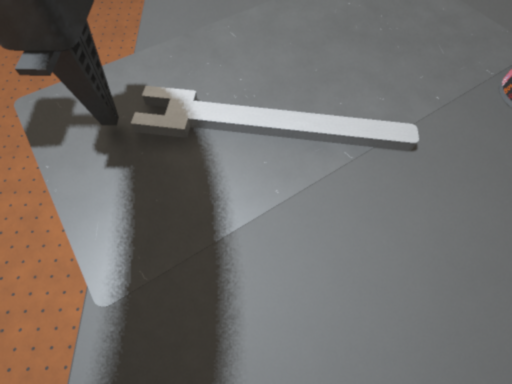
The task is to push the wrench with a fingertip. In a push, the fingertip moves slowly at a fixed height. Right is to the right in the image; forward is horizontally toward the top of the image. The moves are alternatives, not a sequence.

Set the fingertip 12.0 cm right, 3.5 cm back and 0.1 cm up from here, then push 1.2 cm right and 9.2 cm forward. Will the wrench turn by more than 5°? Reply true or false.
true

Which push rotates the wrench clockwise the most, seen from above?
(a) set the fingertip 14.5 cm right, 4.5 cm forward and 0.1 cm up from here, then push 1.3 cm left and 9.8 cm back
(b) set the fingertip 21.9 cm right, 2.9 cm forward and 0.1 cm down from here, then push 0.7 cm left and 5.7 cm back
(b)

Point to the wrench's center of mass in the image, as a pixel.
(262, 121)

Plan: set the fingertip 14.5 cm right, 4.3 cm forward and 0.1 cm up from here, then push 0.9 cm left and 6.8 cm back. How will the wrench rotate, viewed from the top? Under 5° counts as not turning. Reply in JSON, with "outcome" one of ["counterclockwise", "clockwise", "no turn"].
{"outcome": "counterclockwise"}

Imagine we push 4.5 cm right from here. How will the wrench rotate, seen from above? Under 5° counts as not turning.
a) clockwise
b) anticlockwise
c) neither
c

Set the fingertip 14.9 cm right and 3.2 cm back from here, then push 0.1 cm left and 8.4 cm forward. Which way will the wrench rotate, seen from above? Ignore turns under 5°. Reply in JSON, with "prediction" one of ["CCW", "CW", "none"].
{"prediction": "CCW"}
